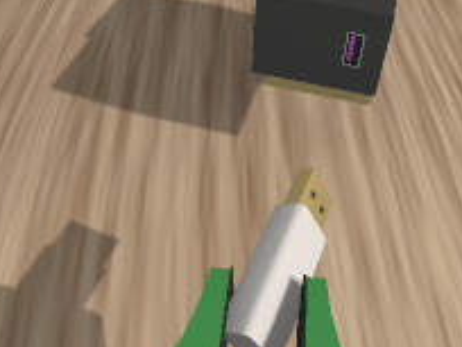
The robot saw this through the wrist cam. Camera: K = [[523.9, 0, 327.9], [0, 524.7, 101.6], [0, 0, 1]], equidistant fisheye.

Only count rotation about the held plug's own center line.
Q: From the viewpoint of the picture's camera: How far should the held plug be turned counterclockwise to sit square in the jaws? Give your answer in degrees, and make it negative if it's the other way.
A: -31.2
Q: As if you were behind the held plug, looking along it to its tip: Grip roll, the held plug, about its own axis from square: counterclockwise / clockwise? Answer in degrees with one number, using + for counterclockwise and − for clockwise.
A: 31.2
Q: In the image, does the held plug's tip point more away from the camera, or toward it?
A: Away
